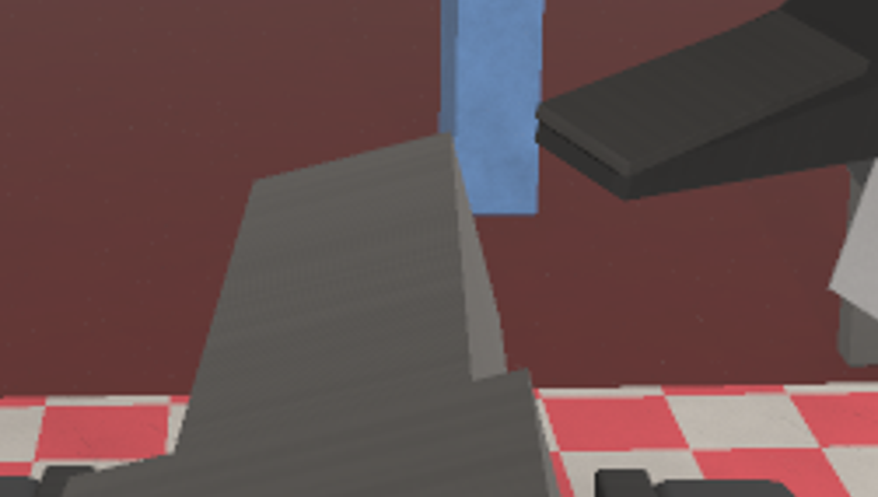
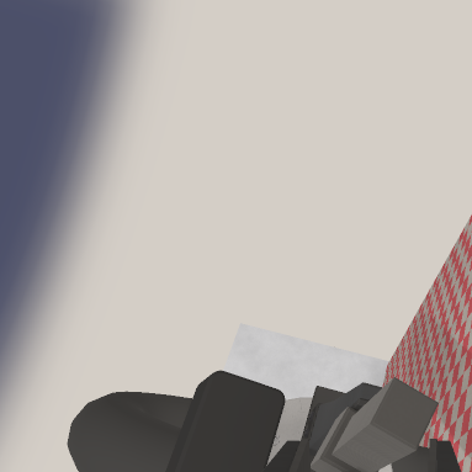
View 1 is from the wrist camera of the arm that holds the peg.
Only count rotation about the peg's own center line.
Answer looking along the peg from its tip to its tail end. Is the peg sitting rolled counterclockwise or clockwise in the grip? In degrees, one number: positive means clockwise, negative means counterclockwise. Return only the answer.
15

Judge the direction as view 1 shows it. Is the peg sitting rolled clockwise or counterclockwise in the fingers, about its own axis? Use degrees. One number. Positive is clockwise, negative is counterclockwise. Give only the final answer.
-15
